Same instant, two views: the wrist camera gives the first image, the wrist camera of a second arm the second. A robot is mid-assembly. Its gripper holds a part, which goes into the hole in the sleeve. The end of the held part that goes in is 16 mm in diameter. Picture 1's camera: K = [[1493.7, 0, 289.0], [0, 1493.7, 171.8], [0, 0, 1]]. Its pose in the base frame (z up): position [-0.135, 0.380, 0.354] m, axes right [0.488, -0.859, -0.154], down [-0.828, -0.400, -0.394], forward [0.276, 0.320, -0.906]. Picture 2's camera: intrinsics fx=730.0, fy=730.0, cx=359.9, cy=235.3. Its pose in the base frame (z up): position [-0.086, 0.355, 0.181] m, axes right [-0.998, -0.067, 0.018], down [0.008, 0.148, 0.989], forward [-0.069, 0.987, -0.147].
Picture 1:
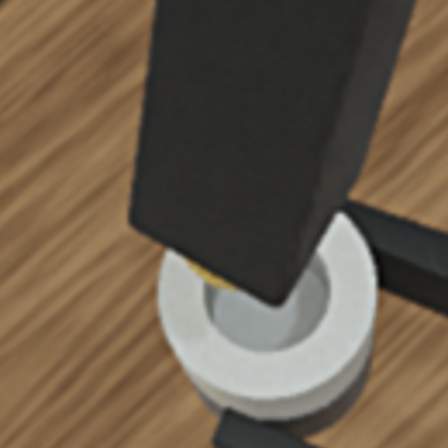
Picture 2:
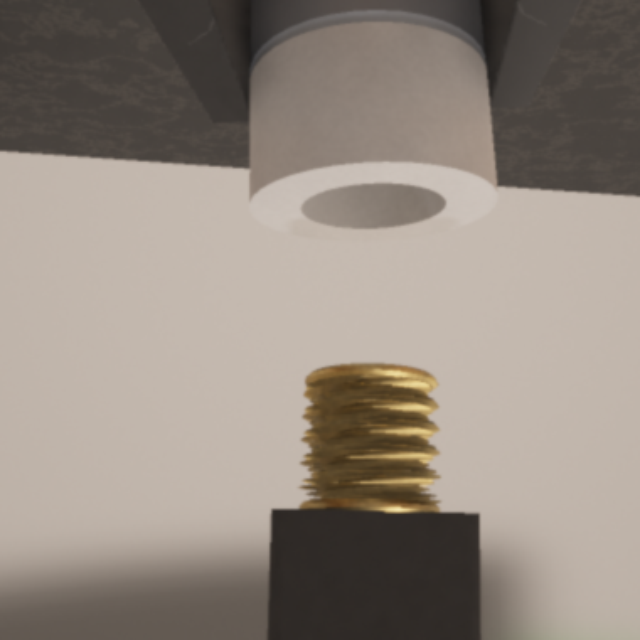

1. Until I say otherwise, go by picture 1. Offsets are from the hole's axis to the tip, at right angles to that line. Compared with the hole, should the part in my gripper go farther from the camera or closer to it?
It should go closer to the camera.

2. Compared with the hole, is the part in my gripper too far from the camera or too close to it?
It's too far from the camera.

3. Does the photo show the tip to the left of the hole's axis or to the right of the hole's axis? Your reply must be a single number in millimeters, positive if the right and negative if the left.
-1.9

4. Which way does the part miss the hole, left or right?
left

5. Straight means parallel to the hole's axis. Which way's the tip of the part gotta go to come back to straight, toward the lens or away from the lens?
Toward

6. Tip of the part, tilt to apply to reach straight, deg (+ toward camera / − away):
2°

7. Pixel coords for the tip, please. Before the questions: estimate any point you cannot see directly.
[237, 230]

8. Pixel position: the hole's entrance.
[266, 289]

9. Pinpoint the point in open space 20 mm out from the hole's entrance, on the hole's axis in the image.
[257, 248]

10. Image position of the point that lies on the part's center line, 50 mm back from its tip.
[272, 76]

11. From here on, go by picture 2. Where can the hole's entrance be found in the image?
[373, 208]

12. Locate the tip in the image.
[370, 377]

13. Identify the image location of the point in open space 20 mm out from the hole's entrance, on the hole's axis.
[380, 377]

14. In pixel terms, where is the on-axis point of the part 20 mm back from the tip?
[368, 565]

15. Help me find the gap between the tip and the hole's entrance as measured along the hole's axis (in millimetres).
19.7 mm

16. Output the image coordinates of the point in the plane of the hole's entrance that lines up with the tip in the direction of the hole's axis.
[364, 216]

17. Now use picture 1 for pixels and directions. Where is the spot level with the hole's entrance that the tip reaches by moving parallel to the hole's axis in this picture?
[248, 273]

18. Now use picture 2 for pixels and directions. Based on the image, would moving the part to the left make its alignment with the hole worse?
Yes

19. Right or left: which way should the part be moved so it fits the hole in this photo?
right
